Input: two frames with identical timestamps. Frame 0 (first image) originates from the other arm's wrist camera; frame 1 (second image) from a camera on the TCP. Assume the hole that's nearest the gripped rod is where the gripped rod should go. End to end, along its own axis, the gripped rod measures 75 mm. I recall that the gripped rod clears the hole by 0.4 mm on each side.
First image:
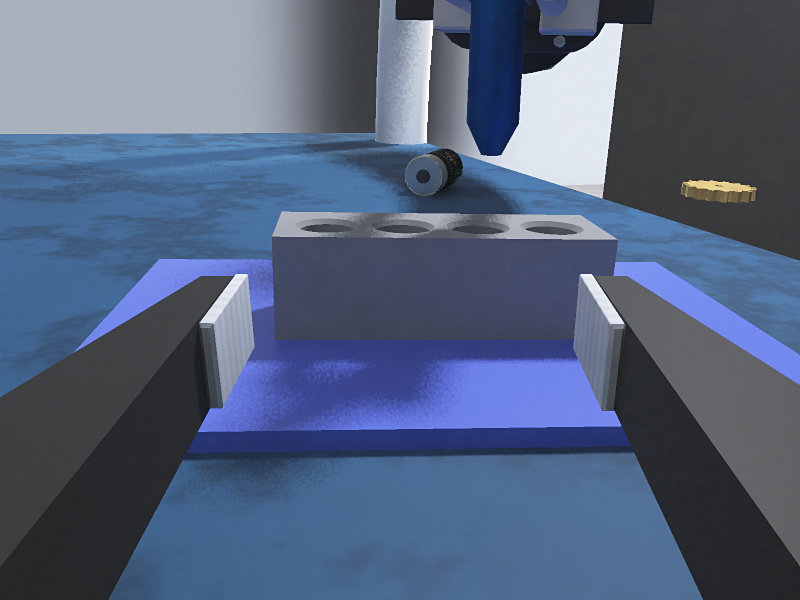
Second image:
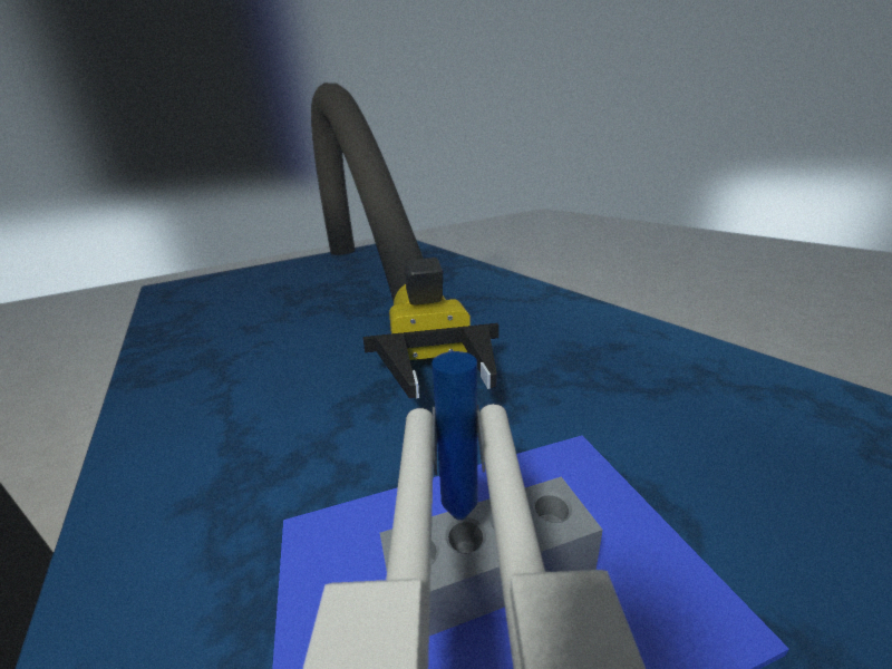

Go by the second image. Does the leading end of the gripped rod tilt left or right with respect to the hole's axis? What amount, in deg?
1 degree left
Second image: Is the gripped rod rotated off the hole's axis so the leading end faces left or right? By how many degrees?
1 degree left
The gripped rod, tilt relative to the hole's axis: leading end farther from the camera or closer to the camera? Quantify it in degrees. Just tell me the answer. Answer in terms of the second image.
0 degrees
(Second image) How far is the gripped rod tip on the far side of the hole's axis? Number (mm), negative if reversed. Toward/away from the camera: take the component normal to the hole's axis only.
-5.9
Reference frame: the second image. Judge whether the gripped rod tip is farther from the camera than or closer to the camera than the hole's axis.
closer
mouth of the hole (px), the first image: (478, 226)
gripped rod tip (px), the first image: (491, 154)
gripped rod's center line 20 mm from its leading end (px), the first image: (494, 85)
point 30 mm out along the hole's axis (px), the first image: (484, 125)
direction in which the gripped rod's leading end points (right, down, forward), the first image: [-0.01, 0.95, 0.31]
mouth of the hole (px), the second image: (465, 534)
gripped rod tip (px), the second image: (460, 514)
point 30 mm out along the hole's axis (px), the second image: (462, 487)
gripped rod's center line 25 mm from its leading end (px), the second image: (458, 470)
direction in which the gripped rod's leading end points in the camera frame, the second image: [0.04, 0.90, 0.44]
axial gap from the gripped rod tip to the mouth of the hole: 21.0 mm
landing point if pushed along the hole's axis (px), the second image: (462, 546)
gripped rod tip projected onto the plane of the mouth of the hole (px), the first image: (486, 223)
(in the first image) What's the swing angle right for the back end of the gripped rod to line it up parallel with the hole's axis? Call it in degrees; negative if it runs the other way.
1
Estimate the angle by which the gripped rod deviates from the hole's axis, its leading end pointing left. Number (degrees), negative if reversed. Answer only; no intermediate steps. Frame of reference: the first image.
-1
